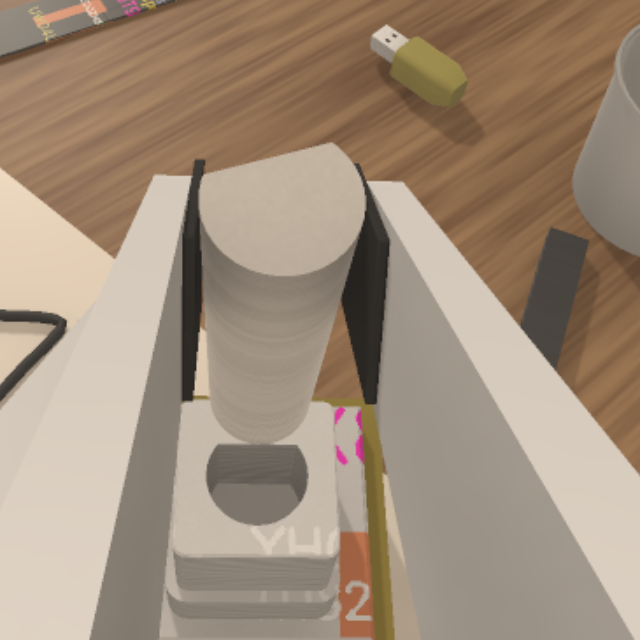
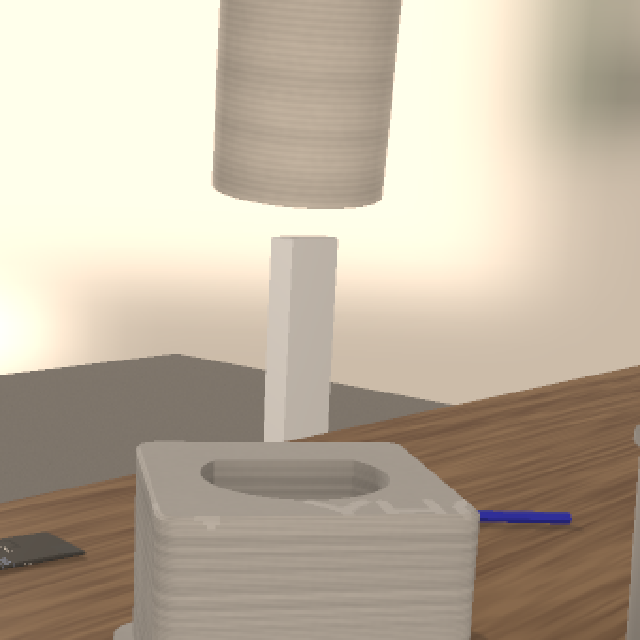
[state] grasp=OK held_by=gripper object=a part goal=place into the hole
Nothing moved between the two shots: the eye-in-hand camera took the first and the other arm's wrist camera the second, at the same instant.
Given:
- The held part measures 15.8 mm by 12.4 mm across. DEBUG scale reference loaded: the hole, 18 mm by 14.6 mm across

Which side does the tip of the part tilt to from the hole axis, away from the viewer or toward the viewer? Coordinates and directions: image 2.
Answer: Away

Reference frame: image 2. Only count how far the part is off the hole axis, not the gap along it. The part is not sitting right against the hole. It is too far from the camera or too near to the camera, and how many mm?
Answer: Too far from the camera, by 3 mm.

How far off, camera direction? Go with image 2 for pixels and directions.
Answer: 3 mm too far from the camera.

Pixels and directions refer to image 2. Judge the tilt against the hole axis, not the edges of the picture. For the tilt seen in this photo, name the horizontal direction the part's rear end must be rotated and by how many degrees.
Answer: Left, 2°

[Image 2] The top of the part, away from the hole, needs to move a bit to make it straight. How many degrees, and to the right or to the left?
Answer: 2° to the left

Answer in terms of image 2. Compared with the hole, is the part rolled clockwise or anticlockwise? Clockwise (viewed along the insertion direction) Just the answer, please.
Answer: Anticlockwise

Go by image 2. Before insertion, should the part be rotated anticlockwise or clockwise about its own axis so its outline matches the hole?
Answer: Clockwise
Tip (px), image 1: (260, 393)
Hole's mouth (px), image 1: (257, 474)
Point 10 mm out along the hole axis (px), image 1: (259, 452)
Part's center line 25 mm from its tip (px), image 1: (266, 341)
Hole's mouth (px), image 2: (295, 474)
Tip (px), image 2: (297, 189)
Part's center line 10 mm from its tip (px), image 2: (305, 77)
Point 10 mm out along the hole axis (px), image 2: (300, 370)
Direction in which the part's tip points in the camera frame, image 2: [-0.08, 0.92, 0.39]
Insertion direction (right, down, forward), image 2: [-0.05, 0.97, 0.23]
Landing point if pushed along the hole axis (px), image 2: (284, 467)
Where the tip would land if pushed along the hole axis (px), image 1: (254, 459)

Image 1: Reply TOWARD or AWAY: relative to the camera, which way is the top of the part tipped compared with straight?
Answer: TOWARD

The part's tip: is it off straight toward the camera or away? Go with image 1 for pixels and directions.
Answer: Away, by 10°.
